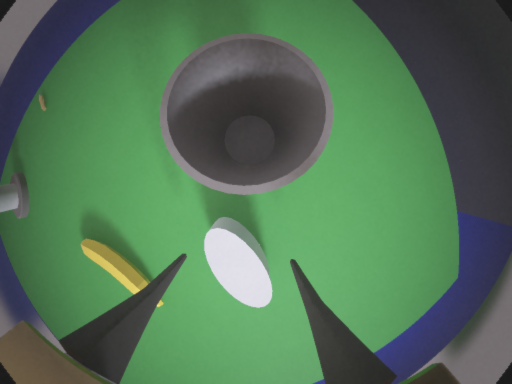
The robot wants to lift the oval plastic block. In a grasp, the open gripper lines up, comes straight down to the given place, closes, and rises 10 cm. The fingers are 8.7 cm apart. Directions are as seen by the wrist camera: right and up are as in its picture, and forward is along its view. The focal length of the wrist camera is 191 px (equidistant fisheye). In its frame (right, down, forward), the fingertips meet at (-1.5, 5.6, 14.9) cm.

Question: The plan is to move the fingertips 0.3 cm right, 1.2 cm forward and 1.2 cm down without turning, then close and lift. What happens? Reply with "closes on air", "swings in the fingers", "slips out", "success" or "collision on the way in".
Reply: success

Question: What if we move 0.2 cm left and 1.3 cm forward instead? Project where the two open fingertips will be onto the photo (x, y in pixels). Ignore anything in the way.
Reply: (189, 251) and (285, 256)
